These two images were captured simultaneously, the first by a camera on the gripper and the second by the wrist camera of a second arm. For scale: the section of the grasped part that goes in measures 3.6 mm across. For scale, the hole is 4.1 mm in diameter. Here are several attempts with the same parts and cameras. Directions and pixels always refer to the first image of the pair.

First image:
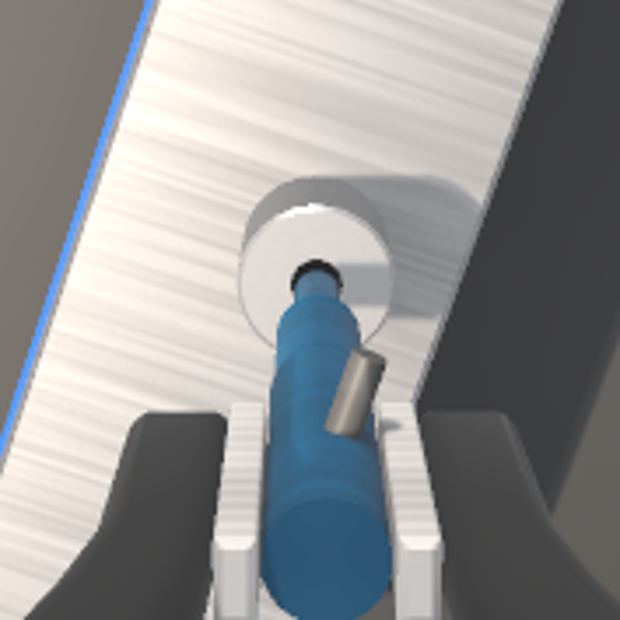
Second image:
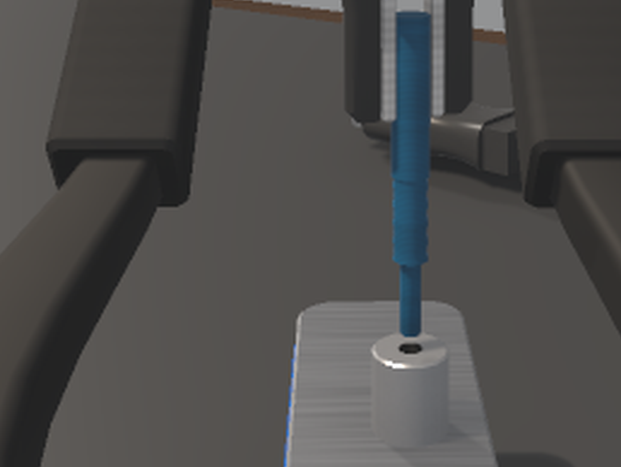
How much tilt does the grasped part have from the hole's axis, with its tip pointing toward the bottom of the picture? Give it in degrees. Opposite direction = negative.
0
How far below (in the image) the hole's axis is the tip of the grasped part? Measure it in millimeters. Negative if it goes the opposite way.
0.0
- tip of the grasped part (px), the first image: [316, 292]
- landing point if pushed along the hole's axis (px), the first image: [316, 284]

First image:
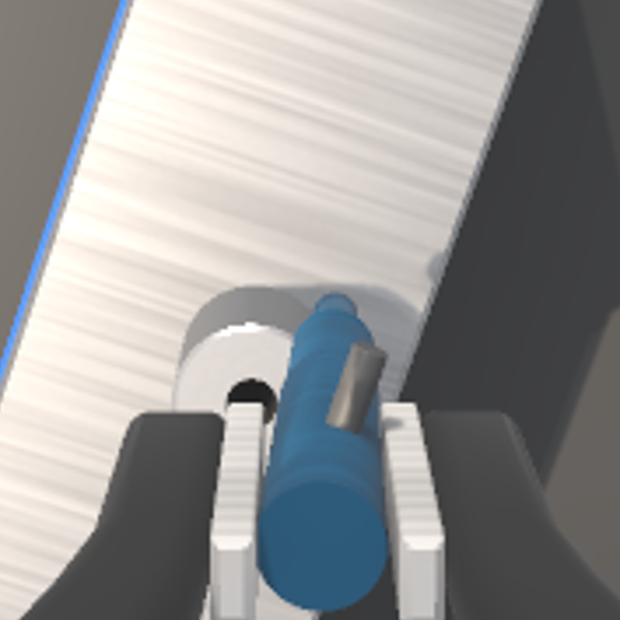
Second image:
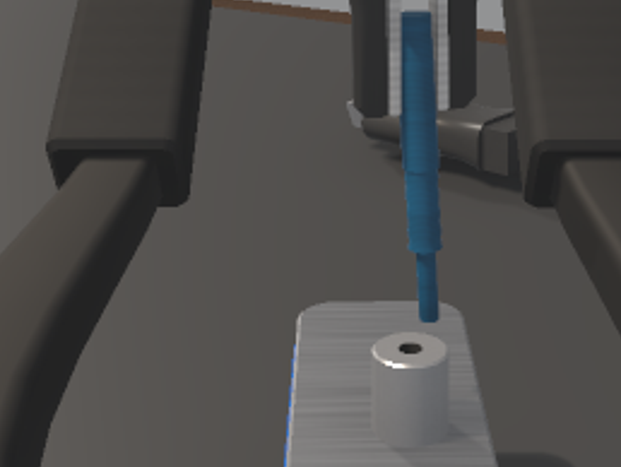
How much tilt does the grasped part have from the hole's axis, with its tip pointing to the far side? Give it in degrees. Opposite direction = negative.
2
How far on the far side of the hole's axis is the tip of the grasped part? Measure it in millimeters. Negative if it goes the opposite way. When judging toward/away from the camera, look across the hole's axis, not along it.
-7.7
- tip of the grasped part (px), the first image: [335, 313]
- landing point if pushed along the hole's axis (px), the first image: [335, 311]
